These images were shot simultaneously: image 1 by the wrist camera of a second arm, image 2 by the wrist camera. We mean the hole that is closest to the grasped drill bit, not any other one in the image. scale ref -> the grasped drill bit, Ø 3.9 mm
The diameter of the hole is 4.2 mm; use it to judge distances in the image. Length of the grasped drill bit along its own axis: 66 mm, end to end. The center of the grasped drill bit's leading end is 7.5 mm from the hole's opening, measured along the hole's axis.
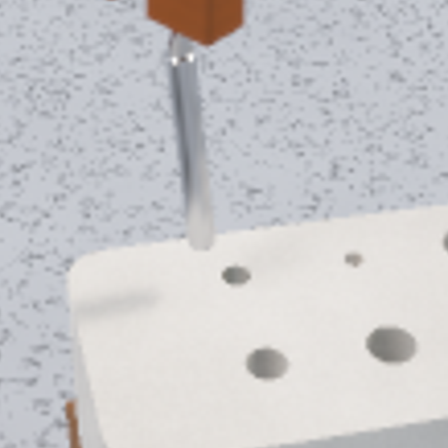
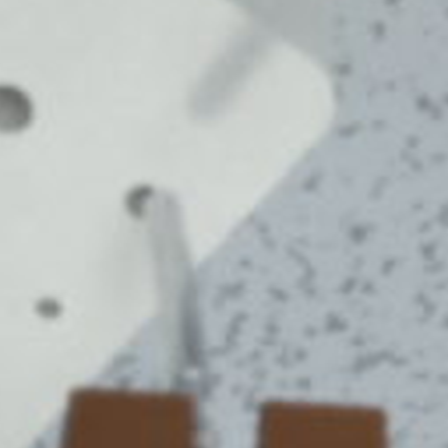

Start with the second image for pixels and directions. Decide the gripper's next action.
Swing the grasped drill bit's rear end 8.7 deg left, pivoting on its leading end. Move the grasped drill bit 2 mm left and 5 mm away from the camera. Then slide it straight in.
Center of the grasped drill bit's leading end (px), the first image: [202, 244]
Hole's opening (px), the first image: [235, 275]
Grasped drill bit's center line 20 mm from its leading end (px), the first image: [187, 118]
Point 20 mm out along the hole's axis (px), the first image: [240, 164]
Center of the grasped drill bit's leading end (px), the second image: [162, 203]
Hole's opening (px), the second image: [143, 202]
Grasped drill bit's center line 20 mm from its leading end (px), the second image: [180, 324]
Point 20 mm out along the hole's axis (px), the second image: [127, 314]
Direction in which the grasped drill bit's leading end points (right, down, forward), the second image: [-0.07, -0.57, 0.82]
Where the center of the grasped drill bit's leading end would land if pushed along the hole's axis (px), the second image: [167, 165]
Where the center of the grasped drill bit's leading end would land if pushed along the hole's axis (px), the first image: [201, 284]

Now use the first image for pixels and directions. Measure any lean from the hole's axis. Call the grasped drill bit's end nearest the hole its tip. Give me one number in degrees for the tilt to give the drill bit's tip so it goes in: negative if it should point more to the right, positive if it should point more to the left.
+6.3°
